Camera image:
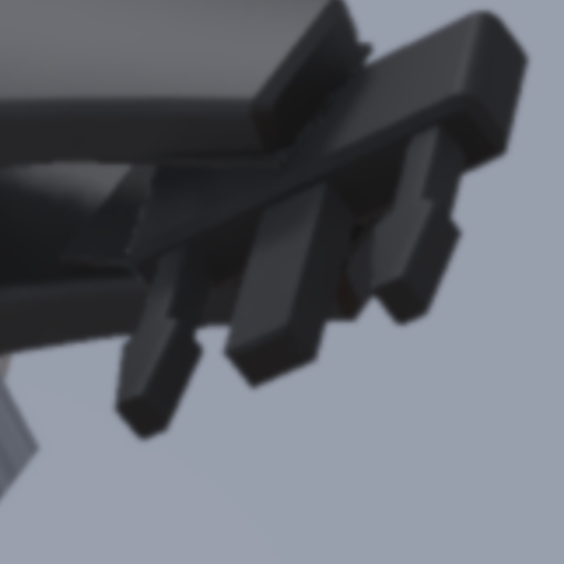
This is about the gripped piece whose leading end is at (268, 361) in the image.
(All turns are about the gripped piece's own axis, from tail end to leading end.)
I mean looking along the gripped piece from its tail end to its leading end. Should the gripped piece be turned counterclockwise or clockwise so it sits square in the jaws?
Counterclockwise

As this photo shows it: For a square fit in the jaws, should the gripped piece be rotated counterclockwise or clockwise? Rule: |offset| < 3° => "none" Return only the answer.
Clockwise

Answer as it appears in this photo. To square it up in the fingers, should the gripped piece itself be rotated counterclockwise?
No

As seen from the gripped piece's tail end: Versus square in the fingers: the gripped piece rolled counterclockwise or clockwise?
Clockwise
